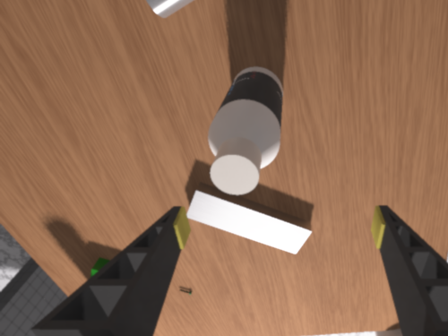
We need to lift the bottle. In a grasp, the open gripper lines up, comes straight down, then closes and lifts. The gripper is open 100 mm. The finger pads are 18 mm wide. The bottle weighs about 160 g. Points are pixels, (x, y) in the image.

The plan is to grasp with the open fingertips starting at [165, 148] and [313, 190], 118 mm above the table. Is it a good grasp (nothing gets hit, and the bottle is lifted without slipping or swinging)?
Yes.
